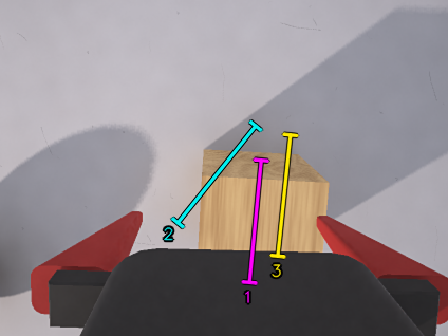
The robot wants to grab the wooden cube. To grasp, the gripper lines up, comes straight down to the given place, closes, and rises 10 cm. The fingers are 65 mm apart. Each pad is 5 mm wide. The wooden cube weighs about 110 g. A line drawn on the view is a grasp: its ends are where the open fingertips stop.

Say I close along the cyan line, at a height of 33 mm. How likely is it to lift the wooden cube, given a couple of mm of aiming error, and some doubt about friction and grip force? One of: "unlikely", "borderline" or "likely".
unlikely
